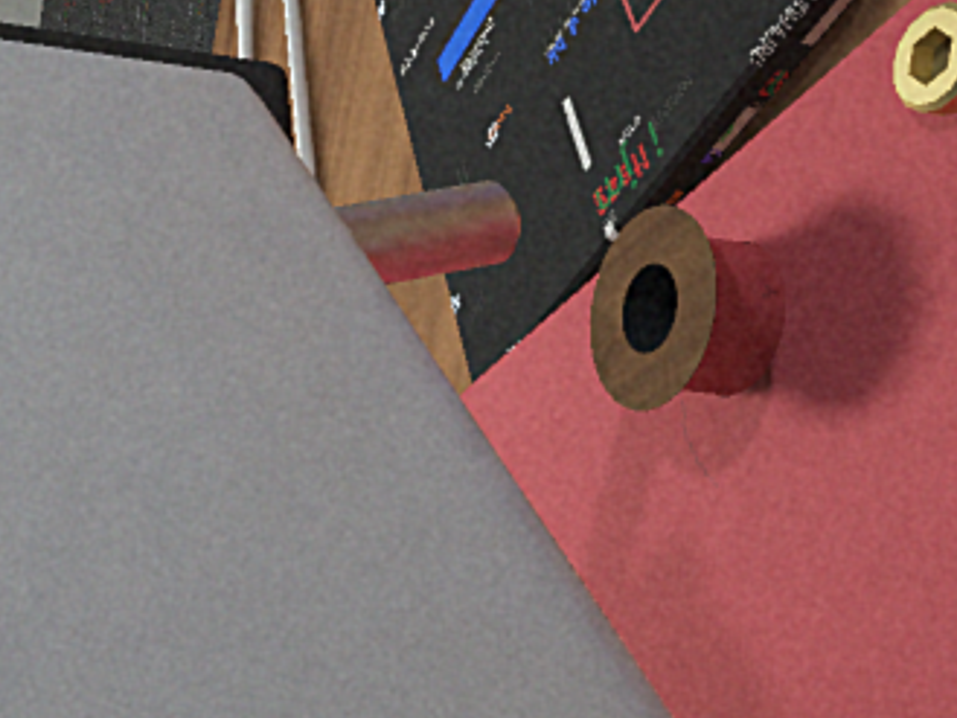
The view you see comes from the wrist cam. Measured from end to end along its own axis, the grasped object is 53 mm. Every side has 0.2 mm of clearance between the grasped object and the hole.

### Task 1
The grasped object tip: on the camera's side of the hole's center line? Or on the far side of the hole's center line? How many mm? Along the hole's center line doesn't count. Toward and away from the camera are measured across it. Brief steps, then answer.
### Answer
Leading end at [502, 220], hole at [649, 308]
Gap along the axis ≈ 7.2 mm
Pushed straight in, it lands at [633, 238]
Its miss has a component of 28.1 px away from the camera
Scale that way ≈ 11.96 px/mm
Offset = 28.1 / 11.96 = 2.3 mm
So: 2.3 mm to the far side

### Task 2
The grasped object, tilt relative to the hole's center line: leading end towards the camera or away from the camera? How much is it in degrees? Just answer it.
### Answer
8° away

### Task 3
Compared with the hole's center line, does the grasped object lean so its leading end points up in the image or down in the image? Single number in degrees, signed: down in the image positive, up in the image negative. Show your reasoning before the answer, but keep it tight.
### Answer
Leading end at [502, 220]
10 mm back along its center line: [322, 253]
If it were straight, that would be at [310, 193]
The difference has a component of 57.3 px down in the image
At about 21.7 px/mm, that's 57.3 / 21.7 = 2.6 mm
Its tail end leans asin(2.6 / 10) = 15° that way, so its leading end points up in the image
So: -15
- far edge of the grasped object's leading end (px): [484, 219]
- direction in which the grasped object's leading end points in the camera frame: [0.92, -0.19, 0.33]
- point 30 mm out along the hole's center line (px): [48, 233]
